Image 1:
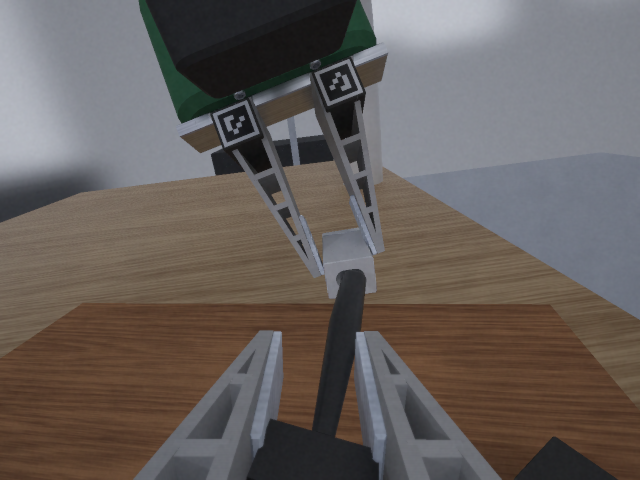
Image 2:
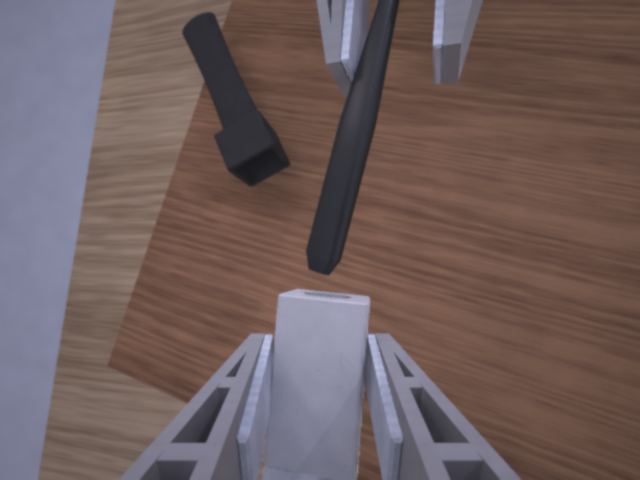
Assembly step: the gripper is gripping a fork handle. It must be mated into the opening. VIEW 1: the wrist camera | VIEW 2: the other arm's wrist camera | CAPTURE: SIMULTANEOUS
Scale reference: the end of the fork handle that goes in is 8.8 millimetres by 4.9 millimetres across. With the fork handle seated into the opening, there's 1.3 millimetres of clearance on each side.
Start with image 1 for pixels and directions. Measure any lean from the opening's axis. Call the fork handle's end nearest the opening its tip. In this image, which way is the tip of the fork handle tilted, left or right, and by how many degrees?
Right, 10 degrees
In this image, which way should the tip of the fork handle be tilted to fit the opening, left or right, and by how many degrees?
Left, 10 degrees
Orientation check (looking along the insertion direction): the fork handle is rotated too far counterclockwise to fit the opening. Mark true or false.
False
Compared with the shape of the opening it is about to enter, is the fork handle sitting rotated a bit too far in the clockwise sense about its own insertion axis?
Yes
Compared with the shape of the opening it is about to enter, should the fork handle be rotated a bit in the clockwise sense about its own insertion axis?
No
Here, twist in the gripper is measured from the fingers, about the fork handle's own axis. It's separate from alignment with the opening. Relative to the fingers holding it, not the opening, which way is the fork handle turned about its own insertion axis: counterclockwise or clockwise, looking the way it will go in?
Clockwise
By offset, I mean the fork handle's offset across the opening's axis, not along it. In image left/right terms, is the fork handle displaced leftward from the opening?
No
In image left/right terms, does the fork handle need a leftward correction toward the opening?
Yes
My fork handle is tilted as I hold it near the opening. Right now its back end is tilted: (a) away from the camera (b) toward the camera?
b
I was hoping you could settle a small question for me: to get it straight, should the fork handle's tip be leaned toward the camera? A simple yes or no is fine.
Yes
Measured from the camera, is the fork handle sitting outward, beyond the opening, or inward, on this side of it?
Inward
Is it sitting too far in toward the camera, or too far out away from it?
Too far in toward the camera
